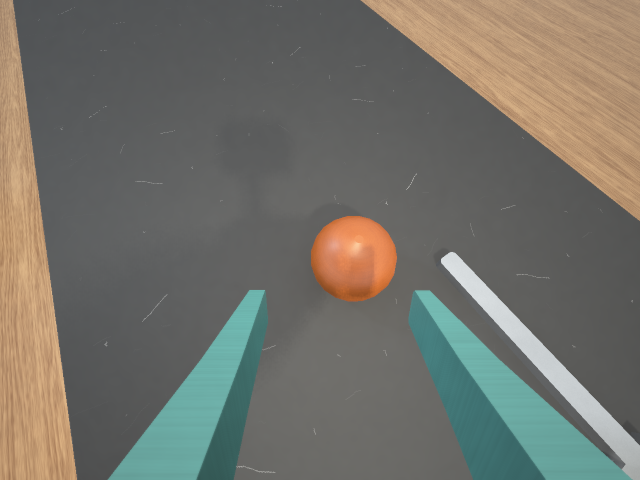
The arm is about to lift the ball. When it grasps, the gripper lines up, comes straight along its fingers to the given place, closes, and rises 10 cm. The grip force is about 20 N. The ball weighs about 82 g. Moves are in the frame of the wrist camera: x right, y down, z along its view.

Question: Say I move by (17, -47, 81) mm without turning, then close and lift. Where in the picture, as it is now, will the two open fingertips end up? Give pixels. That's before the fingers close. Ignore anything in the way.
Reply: (312, 213) and (395, 214)

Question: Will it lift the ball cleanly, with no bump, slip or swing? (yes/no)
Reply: no
